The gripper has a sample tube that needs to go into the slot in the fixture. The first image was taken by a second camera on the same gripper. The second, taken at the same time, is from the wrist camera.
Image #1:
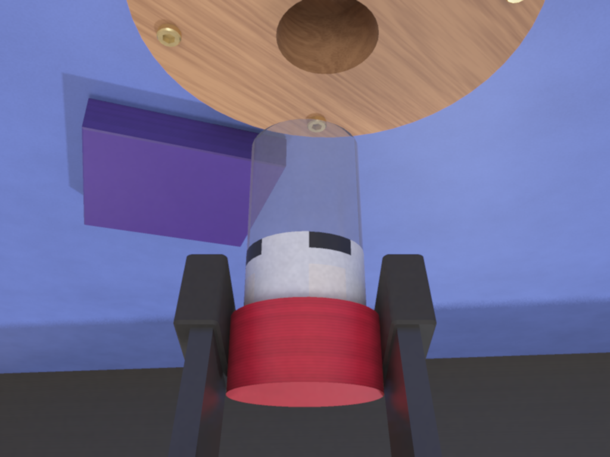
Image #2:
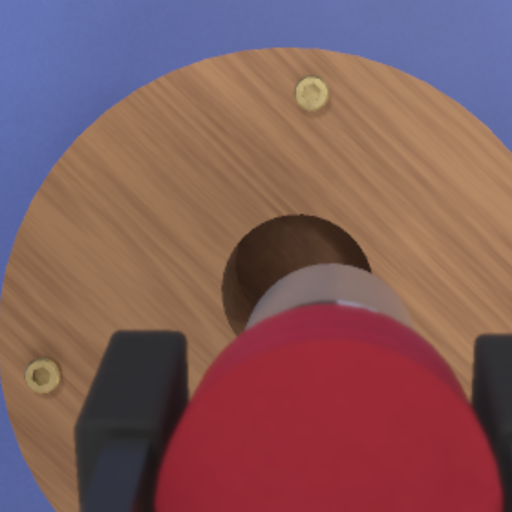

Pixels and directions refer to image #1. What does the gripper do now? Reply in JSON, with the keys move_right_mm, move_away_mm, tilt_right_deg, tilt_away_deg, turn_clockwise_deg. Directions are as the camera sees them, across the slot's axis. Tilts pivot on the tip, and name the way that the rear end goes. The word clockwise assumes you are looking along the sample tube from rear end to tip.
{"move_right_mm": 6.0, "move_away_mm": 0.6, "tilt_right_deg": 0, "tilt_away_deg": -2, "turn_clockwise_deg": 0}
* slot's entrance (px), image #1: (327, 37)
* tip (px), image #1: (305, 147)
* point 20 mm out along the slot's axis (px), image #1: (329, 97)
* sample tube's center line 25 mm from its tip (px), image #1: (305, 248)
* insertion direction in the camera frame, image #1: [-0.01, -0.89, 0.46]
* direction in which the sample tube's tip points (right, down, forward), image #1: [0.00, -0.90, 0.44]
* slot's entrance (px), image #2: (297, 290)
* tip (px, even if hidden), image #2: (330, 349)
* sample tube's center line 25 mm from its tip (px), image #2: (330, 404)
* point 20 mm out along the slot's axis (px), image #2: (292, 319)
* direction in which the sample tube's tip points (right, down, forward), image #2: [0.00, 0.03, 1.00]
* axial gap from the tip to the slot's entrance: 35 mm
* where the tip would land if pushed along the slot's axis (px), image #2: (332, 292)
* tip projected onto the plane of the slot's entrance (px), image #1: (304, 36)

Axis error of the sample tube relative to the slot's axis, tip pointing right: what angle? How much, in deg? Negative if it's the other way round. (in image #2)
0
